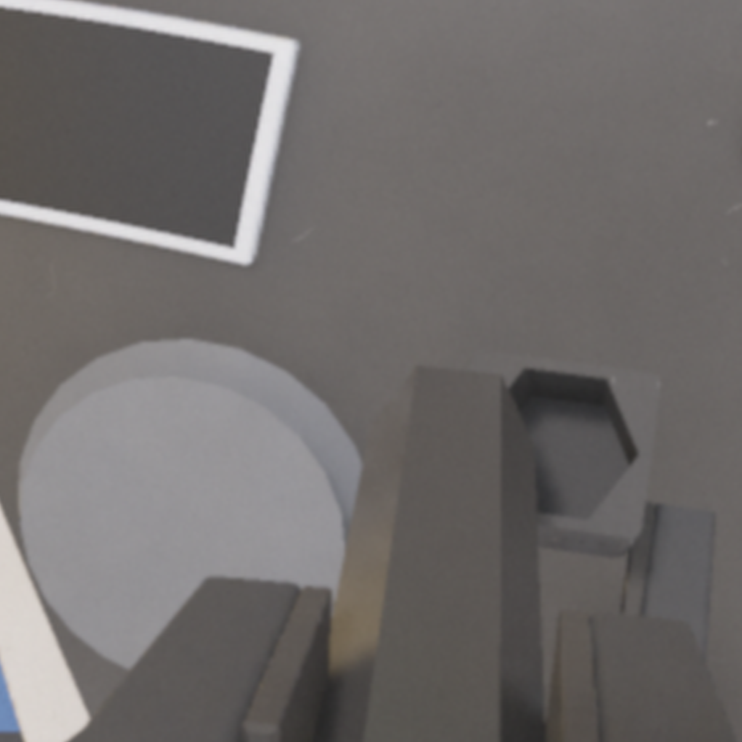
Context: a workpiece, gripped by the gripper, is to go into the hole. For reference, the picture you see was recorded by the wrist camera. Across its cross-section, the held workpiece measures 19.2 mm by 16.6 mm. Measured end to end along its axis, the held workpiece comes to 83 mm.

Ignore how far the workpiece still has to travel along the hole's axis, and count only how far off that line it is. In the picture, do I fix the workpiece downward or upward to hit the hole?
Fix it downward in the picture.
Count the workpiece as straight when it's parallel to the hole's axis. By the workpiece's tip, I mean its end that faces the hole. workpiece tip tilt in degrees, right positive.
-2.7
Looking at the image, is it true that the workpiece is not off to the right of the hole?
Yes
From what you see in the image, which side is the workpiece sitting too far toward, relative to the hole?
The left
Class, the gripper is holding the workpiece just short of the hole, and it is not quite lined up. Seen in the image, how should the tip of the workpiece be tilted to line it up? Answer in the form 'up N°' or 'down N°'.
down 32.7°
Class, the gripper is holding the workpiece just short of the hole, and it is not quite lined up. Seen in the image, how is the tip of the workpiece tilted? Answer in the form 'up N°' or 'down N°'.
up 32.7°
